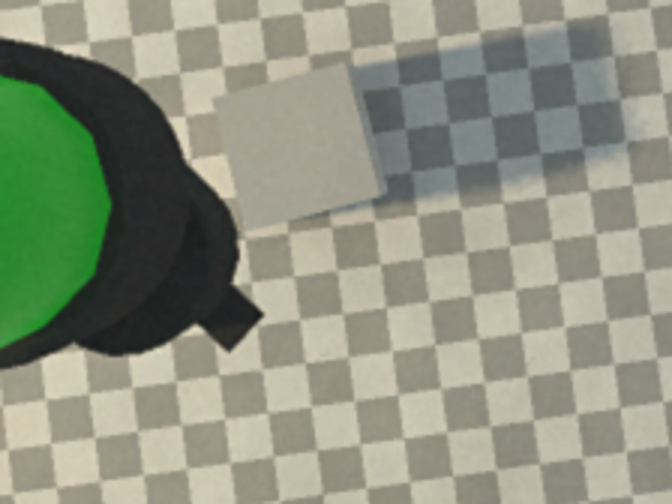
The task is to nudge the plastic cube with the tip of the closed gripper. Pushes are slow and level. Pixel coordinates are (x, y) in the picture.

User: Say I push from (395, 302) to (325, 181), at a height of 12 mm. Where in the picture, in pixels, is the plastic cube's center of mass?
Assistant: (302, 146)

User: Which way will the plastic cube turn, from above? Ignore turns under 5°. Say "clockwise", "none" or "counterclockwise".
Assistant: none
